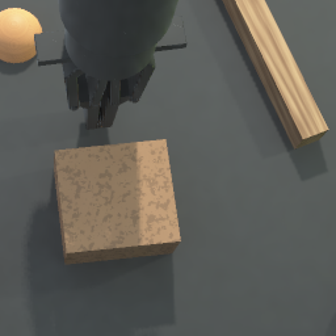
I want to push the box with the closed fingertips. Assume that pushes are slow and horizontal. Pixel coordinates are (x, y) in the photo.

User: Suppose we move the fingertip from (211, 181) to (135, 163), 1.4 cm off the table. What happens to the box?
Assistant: It slides, and turns counterclockwise by about 25° (seen from above).
